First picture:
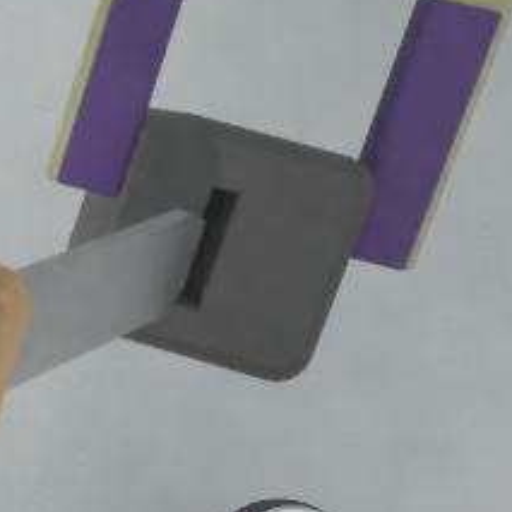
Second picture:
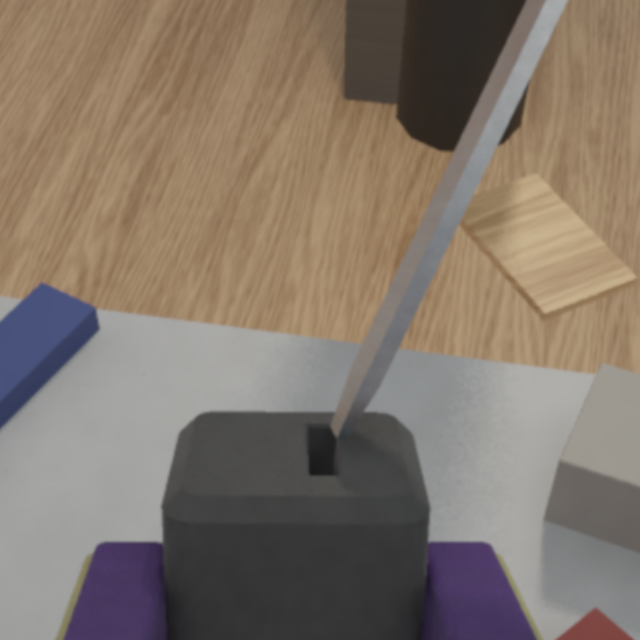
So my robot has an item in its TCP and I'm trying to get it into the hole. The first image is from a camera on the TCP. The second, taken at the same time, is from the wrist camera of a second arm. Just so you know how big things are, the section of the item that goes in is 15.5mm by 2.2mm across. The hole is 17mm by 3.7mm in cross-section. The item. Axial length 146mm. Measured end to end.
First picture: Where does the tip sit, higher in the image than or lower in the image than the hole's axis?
Lower

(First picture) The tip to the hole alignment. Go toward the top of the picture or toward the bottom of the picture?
Up

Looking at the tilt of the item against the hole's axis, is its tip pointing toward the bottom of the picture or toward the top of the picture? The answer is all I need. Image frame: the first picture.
Up

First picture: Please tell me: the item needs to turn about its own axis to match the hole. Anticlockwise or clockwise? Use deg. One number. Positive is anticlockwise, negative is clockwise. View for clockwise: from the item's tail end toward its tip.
0.0

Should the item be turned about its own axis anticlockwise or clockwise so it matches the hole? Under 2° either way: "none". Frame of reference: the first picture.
none

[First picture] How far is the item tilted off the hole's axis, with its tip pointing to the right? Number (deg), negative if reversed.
27.5
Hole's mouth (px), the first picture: (205, 248)
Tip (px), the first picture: (190, 254)
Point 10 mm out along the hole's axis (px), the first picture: (214, 255)
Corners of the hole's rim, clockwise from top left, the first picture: (213, 186), (239, 194), (197, 309), (172, 302)
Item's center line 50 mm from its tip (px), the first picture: (27, 324)
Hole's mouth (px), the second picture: (322, 448)
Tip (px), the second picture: (337, 433)
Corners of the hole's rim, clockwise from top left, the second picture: (307, 424), (335, 424), (339, 474), (308, 474)
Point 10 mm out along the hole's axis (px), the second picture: (324, 372)
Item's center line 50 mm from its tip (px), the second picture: (520, 53)
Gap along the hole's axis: 1.4 mm
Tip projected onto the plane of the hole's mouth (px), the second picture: (336, 444)
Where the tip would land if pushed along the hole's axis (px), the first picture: (189, 253)
